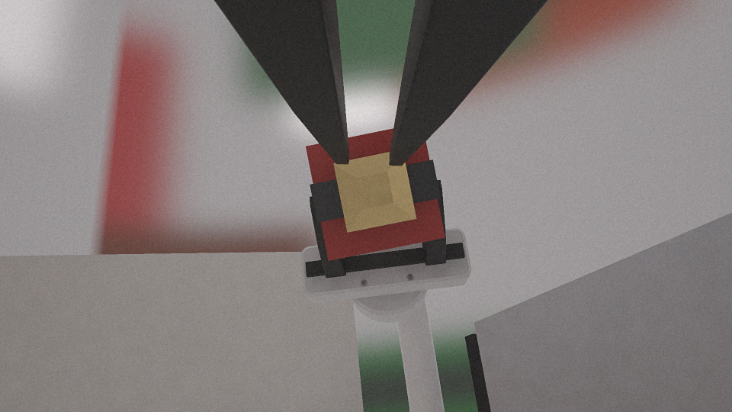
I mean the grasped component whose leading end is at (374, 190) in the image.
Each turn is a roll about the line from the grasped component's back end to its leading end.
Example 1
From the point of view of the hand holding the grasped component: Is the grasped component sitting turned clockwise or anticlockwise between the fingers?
clockwise

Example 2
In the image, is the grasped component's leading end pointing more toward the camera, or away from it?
toward

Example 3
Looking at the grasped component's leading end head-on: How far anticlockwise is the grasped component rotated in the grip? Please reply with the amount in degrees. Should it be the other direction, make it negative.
4

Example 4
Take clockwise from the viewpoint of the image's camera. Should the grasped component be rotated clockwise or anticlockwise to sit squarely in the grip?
clockwise
